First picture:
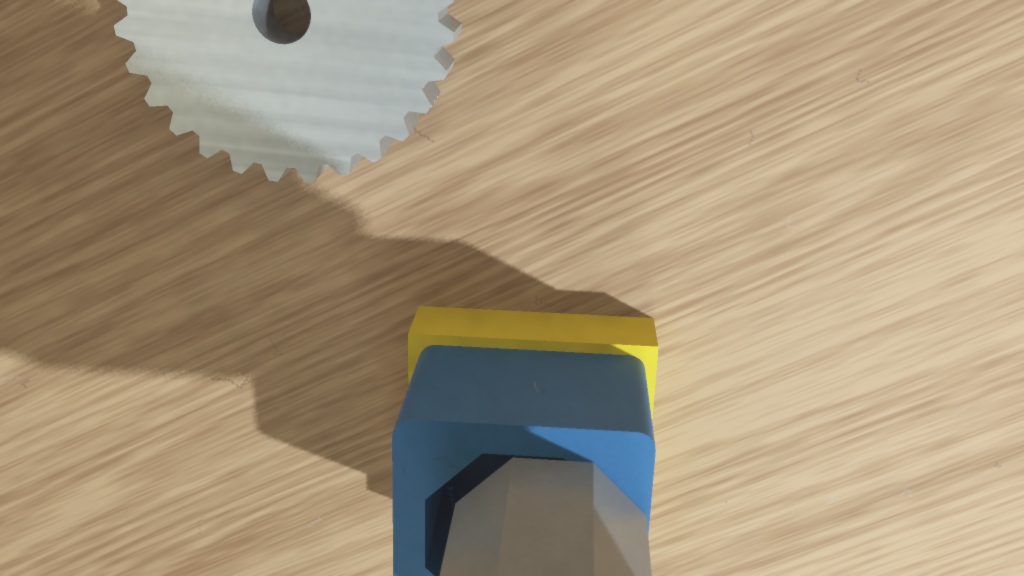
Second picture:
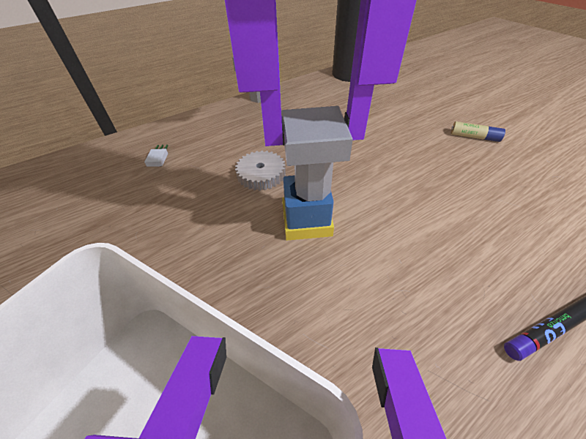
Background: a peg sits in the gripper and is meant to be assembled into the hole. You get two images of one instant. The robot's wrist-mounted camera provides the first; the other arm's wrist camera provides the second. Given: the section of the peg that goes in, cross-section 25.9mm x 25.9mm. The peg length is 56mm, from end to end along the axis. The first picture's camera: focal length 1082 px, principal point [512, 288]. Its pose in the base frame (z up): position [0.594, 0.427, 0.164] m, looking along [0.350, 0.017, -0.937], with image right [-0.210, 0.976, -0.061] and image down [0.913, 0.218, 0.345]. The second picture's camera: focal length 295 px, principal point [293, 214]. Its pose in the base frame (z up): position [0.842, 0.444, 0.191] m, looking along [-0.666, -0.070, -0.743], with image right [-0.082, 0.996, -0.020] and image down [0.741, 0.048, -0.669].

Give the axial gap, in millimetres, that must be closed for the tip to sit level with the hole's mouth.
0 mm
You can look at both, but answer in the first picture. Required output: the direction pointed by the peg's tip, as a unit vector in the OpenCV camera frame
[0.07, -0.34, 0.94]
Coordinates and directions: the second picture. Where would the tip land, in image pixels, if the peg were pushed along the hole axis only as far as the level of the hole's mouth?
[312, 188]
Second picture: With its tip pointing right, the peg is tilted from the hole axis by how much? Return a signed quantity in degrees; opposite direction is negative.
0
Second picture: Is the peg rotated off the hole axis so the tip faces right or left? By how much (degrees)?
0°
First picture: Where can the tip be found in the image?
[548, 543]
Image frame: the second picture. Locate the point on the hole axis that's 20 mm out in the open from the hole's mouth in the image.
[307, 168]
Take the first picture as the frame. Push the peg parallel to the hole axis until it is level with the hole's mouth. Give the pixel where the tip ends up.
[548, 542]
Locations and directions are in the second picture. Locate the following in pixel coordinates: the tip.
[312, 188]
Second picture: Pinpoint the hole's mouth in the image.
[307, 189]
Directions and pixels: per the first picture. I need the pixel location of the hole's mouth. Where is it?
[519, 539]
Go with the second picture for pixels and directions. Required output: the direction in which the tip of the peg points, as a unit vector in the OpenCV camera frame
[0.03, 0.67, 0.74]
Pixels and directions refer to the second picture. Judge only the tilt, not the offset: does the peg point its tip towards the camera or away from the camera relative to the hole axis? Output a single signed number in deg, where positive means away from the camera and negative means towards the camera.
0
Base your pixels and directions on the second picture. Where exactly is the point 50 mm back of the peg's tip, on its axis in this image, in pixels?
[314, 131]
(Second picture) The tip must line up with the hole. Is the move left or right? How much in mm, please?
Left, 4 mm
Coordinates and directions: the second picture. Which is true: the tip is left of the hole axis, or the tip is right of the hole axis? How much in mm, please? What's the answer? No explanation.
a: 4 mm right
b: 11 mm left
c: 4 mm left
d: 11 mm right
a
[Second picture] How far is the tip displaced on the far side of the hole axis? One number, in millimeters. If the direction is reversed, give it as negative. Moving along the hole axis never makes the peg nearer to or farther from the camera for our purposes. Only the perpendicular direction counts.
1
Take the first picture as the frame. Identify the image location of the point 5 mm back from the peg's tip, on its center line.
[547, 564]
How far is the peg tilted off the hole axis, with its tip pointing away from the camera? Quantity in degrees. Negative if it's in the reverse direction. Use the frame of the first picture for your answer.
0
